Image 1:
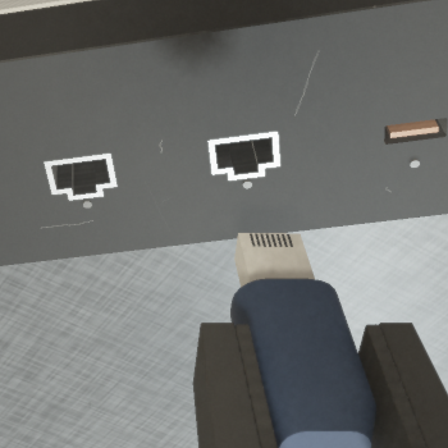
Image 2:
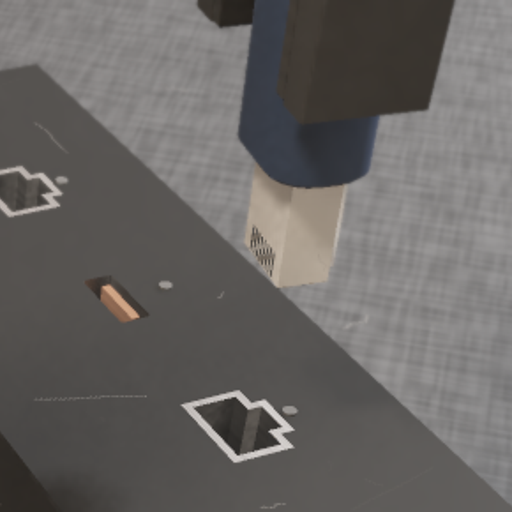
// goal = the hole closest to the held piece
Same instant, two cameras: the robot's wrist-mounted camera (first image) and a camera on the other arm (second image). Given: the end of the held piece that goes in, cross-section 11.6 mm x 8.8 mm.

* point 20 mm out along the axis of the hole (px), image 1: (259, 218)
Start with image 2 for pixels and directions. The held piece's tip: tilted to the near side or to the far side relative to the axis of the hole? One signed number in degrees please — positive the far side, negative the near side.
0
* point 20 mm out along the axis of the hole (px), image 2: (261, 299)
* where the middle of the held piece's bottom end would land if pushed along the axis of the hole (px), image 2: (253, 419)
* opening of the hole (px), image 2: (236, 425)
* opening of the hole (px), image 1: (244, 153)
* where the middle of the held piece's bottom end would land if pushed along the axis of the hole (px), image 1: (247, 163)
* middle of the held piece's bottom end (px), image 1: (266, 245)
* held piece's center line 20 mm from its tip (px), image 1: (288, 325)
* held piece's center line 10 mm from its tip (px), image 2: (296, 191)
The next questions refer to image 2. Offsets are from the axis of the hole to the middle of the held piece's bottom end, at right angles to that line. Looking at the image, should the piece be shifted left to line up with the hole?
Yes
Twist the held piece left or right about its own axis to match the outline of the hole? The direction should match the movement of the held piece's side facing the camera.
right
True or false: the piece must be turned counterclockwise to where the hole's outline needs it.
True
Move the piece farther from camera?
No
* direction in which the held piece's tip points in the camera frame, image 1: [0.01, -0.54, 0.84]
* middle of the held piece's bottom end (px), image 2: (284, 263)
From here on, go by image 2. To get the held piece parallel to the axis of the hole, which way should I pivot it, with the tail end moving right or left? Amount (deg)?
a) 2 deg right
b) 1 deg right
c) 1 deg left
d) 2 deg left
a
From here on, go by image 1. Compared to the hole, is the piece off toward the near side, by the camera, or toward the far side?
Toward the far side, 3.0 mm.
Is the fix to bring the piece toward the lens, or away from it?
Toward the lens, 3.0 mm.
